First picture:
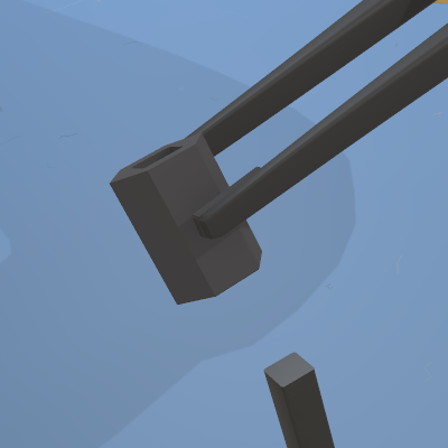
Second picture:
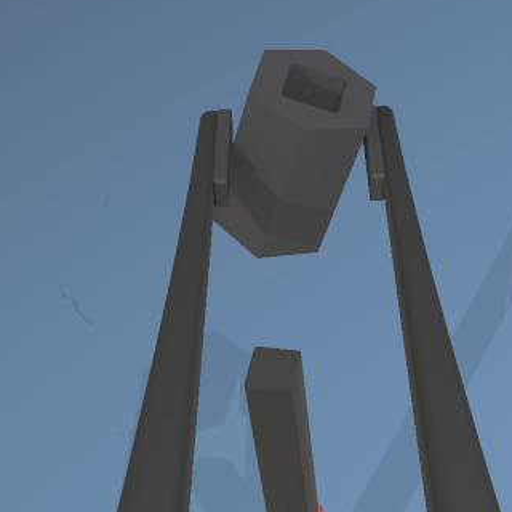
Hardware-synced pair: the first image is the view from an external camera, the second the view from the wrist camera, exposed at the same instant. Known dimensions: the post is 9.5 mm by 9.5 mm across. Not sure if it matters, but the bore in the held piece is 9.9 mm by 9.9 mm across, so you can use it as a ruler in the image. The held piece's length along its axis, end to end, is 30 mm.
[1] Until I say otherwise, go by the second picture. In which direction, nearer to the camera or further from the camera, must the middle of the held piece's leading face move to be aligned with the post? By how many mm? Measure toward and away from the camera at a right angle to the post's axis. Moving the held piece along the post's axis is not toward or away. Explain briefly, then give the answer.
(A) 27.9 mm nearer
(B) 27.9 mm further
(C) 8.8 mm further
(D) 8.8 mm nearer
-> The second picture: leading end at (270, 214), post at (272, 368)
The first picture: leading end at (221, 278), post at (288, 369)
Let g be the gap along the axis, d the offset away from the second picture's camera, and s the offset to the right in the second picture
s ≈ 3.3 mm
In the second picture it looks 26.4 mm out along the axis: 0.59 g + 0.81 d - 0.01 s = 26.4
In the first picture it looks 23.5 mm out along the axis: 0.78 g - 0.41 d + 0.47 s = 23.5
Solving: g = 32.8 mm, d = 8.8 mm
So: D
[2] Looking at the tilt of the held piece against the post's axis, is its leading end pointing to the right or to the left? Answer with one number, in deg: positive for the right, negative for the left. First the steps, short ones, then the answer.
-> Leading end at (270, 214)
20 mm back along its center line: (299, 132)
If it were straight, that would be at (259, 130)
The difference has a component of 38.9 px to the right
At about 5.93 px/mm, that's 38.9 / 5.93 = 6.6 mm
Its rear end leans asin(6.6 / 20) = 19° that way, so its leading end points to the left
So: -19
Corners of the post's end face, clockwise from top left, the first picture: (262, 369), (294, 351), (315, 368), (282, 387)
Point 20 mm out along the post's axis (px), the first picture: (270, 304)
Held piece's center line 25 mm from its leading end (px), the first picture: (167, 178)
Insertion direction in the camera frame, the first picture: [0.17, 0.80, 0.57]
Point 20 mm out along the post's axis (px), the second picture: (263, 301)
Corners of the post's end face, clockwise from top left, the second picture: (254, 345), (301, 351), (292, 392), (243, 387)
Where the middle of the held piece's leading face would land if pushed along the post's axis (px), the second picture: (284, 329)
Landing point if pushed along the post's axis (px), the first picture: (255, 387)
